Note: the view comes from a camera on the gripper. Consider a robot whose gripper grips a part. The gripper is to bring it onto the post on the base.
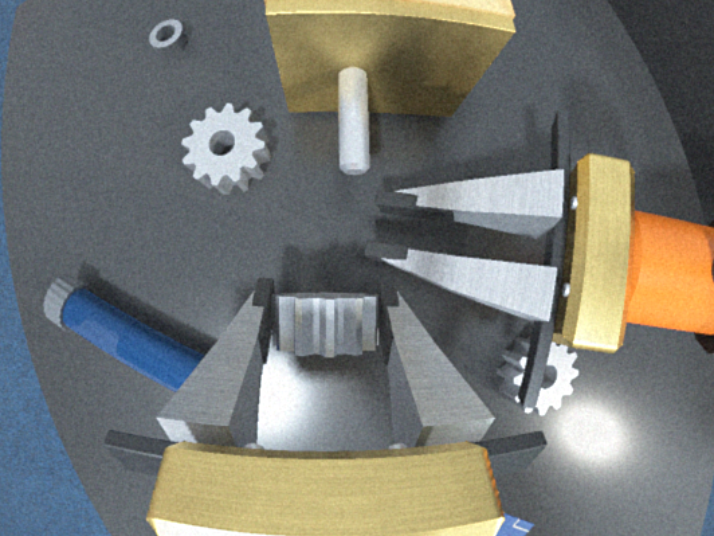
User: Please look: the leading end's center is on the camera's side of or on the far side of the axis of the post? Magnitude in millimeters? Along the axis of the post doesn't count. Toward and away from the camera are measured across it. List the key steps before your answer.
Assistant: Leading end at [325, 295], post at [354, 171]
Gap along the axis ≈ 50.6 mm
Pushed straight on, it lands at [326, 178]
Its miss has a component of 6.1 px away from the camera
Scale that way ≈ 0.64 px/mm
Offset = 6.1 / 0.64 = 9.5 mm
=> Far side, 9.5 mm

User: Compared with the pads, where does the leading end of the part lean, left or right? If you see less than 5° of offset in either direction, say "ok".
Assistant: ok

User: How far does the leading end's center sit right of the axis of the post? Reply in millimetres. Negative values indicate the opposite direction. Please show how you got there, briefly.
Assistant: Leading end at [325, 295], post at [354, 171]
Gap along the axis ≈ 50.6 mm
Pushed straight on, it lands at [326, 178]
Its miss has a component of 28.4 px left
Scale that way ≈ 2.36 px/mm
Offset = 28.4 / 2.36 = 12.0 mm
=> -12.0
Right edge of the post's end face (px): [364, 172]
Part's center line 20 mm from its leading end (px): [325, 341]
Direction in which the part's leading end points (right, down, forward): [0.00, -1.00, 0.07]
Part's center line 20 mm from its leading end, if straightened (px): [325, 341]
